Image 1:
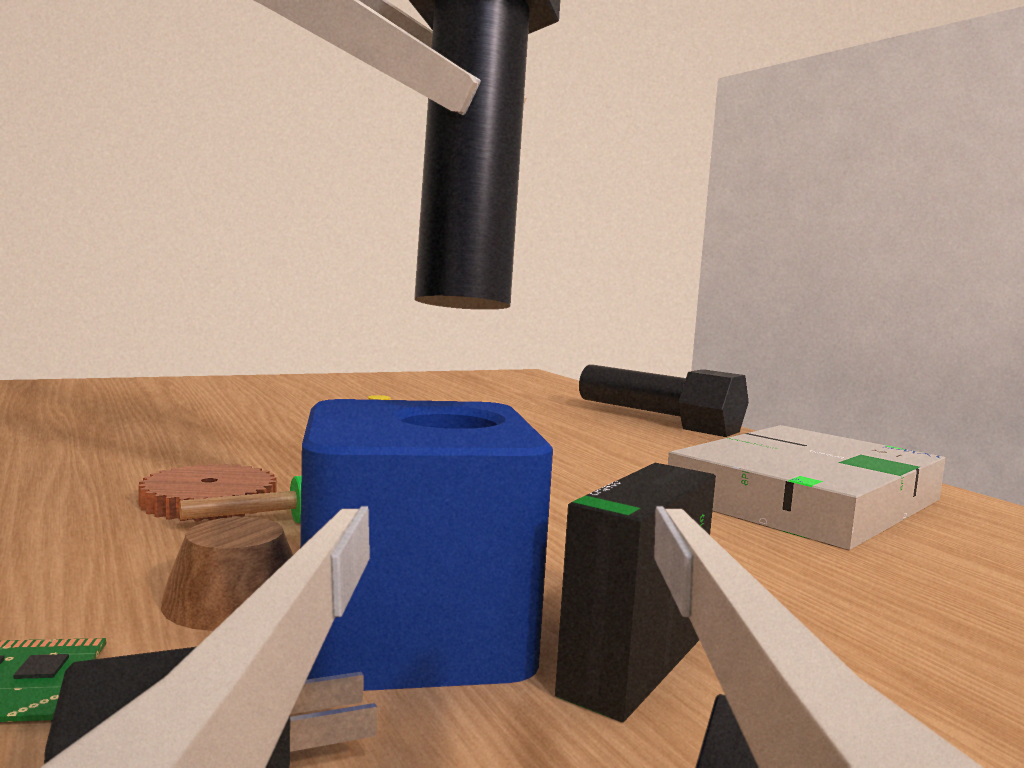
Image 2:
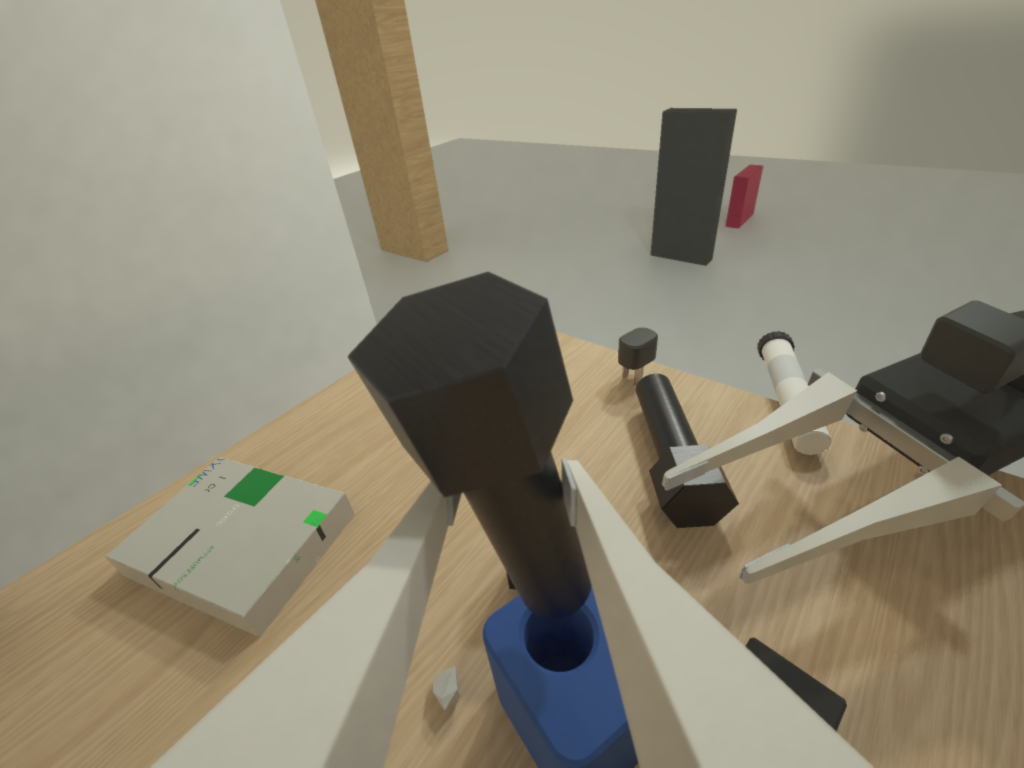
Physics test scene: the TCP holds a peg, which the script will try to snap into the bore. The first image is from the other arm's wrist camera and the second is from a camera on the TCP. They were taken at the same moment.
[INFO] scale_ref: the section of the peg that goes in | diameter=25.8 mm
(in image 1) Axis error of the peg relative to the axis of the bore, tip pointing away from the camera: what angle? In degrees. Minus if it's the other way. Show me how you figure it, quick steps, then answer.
If it were straight, the peg would be seen about 87° from end-on
It's seen about 97° from end-on
Its tail end leans 97 - 87 = 10° away from the camera, so its tip points towards the camera
=> -10
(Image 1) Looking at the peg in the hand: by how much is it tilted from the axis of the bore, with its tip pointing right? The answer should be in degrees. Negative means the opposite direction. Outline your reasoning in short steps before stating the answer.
Tip at [462, 303]
50 mm back along its center line: [474, 118]
If it were straight, that would be at [471, 109]
The difference has a component of 4.1 px right
At about 3.8 px/mm, that's 4.1 / 3.8 = 1.1 mm
Its tail end leans asin(1.1 / 50) = 1° that way, so its tip points left
=> -1
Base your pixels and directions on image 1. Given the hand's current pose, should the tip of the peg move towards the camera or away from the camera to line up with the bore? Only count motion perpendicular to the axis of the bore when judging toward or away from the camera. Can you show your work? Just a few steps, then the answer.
Image 1: tip at [462, 303], bore at [449, 416]
Image 2: tip at [554, 581], bore at [558, 632]
Let g be the gap along the axis, d the offset away from image 1's camera, and s the offset to the right in image 1
s ≈ 2.1 mm
In image 1 it looks 30.5 mm out along the axis: 0.98 g + 0.2 d = 30.5
In image 2 it looks 0.0 mm across the axis (right is positive): -0.9 d - 0.45 s = 0.0
Solving: g = 31.3 mm, d = -1.0 mm
=> away
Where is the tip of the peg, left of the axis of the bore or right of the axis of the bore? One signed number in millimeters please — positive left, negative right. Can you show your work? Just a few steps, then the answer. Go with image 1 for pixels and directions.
Tip at [462, 303], bore at [449, 416]
Gap along the axis ≈ 31.4 mm
Pushed straight in, it lands at [457, 417]
Its miss has a component of 7.7 px right
Scale that way ≈ 3.65 px/mm
Offset = 7.7 / 3.65 = 2.1 mm
=> -2.1
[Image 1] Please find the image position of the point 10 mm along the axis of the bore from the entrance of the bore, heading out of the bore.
[451, 380]
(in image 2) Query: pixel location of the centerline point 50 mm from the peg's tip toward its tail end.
[518, 497]
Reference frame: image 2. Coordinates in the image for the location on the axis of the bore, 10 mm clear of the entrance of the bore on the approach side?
[557, 619]
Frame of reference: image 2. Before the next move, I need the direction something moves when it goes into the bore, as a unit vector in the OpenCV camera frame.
[0.09, 0.79, 0.60]
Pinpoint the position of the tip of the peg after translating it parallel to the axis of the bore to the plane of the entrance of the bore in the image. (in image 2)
[558, 625]
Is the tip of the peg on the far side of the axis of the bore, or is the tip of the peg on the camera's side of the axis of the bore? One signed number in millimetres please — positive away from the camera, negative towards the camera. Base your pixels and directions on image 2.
2.4
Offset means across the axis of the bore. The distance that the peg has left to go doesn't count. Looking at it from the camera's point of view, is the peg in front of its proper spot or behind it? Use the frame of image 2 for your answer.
behind
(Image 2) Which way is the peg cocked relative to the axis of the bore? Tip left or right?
right
